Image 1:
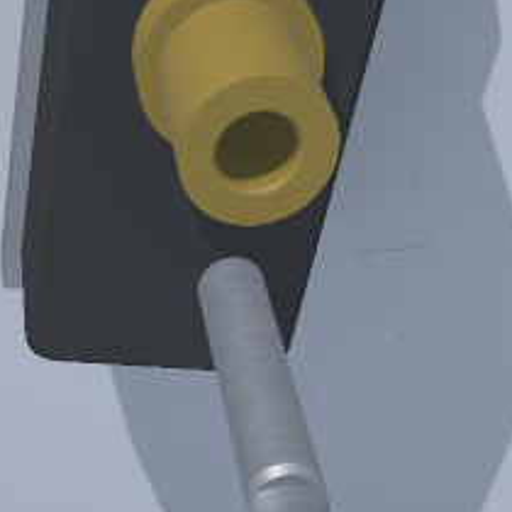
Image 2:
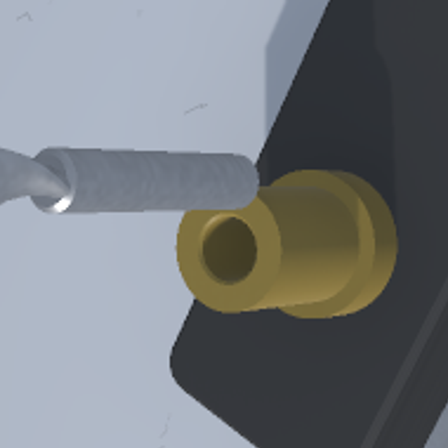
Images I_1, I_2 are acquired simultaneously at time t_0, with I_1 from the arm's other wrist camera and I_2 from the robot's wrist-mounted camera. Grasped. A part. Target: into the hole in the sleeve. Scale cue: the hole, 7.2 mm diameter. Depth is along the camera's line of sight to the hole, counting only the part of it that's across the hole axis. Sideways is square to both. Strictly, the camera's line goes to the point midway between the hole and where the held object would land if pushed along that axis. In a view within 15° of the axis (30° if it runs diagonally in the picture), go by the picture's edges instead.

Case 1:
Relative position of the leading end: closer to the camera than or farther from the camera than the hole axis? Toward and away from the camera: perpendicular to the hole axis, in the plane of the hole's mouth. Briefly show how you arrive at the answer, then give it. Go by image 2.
Image 2: leading end at [238, 181], hole at [227, 249]
Image 1: leading end at [229, 282], hole at [258, 153]
Let g be the gap along the axis, d the offset away from image 2's camera, and s the offset downward in image 2
s ≈ -7.2 mm
In image 2 it looks -1.6 mm out along the axis: 0.56 g + 0.83 d + 0.04 s = -1.6
In image 1 it looks -5.8 mm across the axis (right is positive): 1.0 d - 0.02 s = -5.8
Solving: g = 6.5 mm, d = -5.9 mm
Answer: closer
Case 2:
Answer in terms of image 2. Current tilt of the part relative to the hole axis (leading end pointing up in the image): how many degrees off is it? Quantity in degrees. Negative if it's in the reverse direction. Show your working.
Leading end at [238, 181]
30 mm back along its center line: [43, 180]
If it were straight, that would be at [43, 178]
The difference has a component of 1.9 px down in the image
At about 11.74 px/mm, that's 1.9 / 11.74 = 0.2 mm
Its back end leans asin(0.2 / 30) = 0° that way
Answer: 0
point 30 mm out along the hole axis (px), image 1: [324, 348]
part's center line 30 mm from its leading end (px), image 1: [287, 503]
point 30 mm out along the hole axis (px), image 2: [43, 259]
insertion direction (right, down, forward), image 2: [0.59, 0.01, 0.80]
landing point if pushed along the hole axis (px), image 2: [271, 182]
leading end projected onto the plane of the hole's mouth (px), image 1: [219, 245]
